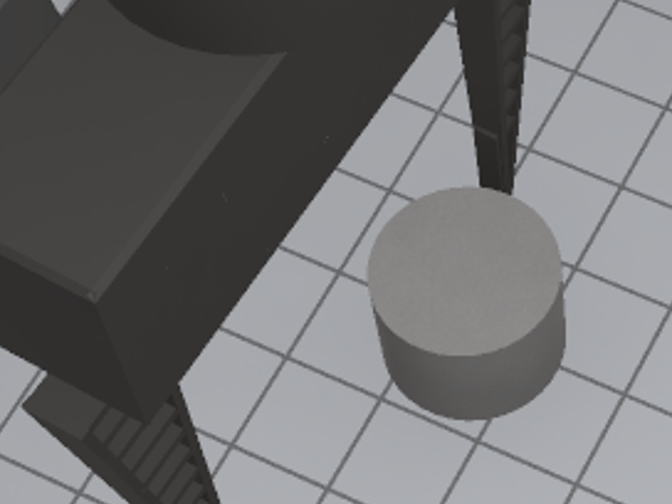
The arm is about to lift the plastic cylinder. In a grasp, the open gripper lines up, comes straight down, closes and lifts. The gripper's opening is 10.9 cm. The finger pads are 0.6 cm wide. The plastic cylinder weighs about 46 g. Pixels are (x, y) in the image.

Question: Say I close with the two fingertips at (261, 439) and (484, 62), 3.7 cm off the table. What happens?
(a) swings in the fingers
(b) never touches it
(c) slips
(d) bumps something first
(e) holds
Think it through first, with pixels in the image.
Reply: Way in: clear.
Between the pads: nothing. They close 0.4 cm short of it.
Answer: b
